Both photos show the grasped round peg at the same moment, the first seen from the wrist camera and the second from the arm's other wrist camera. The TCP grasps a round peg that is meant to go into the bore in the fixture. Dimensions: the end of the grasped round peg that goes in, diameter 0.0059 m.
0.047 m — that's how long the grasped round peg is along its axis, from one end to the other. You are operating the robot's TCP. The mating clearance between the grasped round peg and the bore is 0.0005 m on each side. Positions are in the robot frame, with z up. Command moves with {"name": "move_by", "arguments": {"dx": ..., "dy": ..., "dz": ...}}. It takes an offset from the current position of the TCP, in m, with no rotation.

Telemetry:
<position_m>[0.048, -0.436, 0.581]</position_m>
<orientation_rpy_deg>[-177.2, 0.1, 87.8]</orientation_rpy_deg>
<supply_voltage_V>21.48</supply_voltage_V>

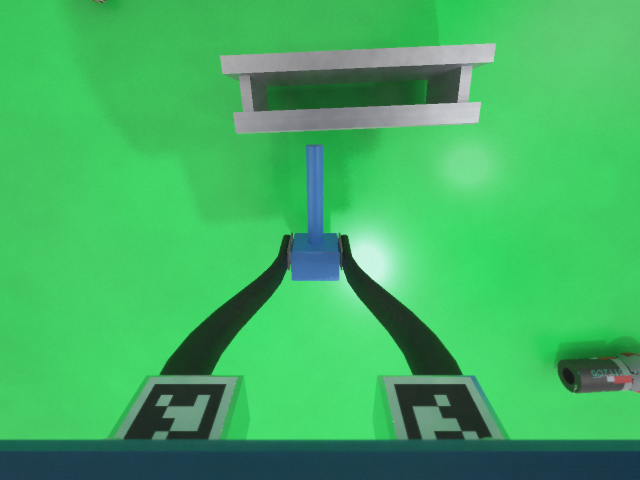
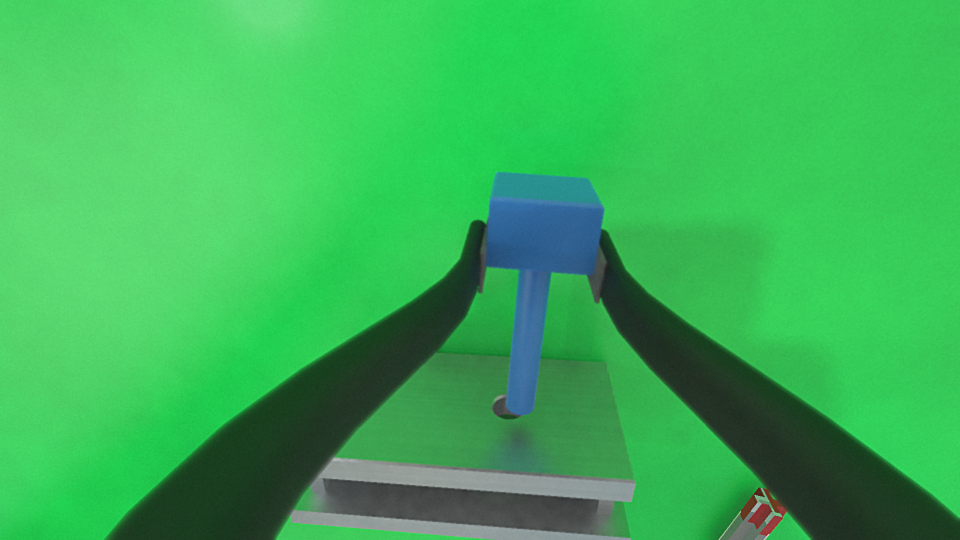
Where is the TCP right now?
[0.048, -0.436, 0.581]

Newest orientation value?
[-177.2, 0.1, 87.8]
